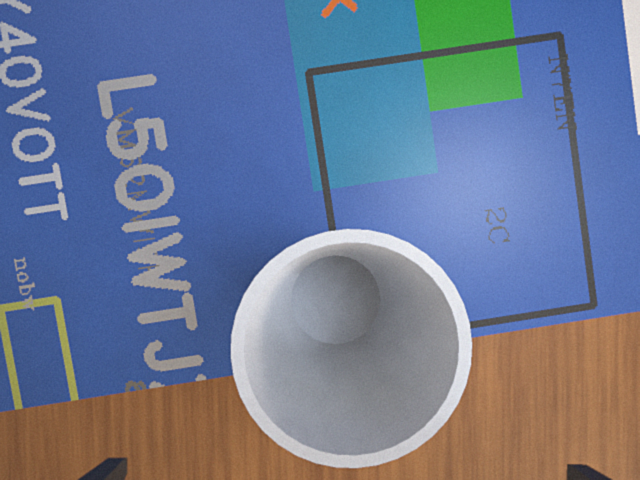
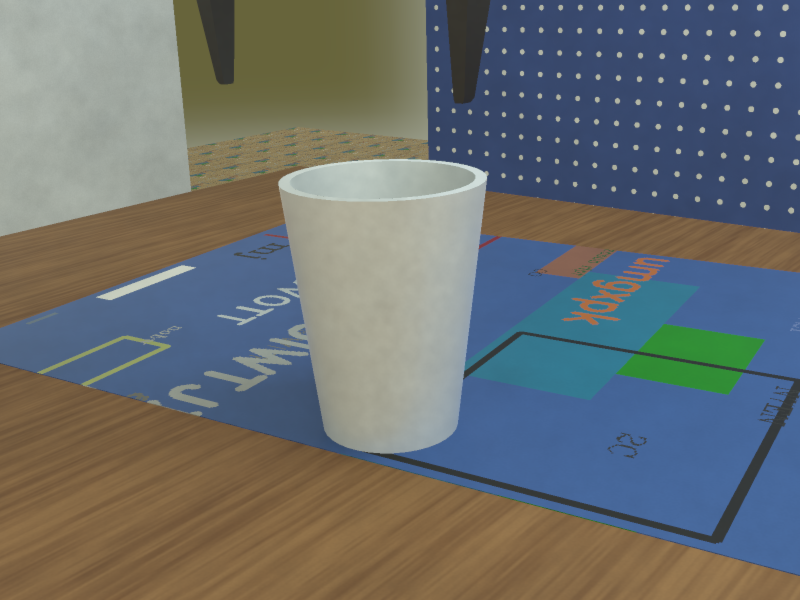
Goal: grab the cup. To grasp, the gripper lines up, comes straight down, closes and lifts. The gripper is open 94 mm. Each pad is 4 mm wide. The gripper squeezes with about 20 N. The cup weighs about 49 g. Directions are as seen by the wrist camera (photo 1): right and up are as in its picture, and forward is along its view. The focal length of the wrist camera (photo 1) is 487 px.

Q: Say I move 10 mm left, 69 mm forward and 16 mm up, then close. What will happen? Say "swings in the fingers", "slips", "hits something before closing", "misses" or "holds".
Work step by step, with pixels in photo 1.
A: Open fingertips: (175, 329) and (439, 335)
Their height above the table: 42 mm
Way in: clear.
The fingers overlap it by 42 mm from their tips.
Width at the pads: 64 mm
Once gripped, the pads press on it head-on.
Weight: about 49 g
Center of mass: (341, 316), 5 mm horizontally from the middle of where it's gripped
The pads can hold that.
Answer: holds
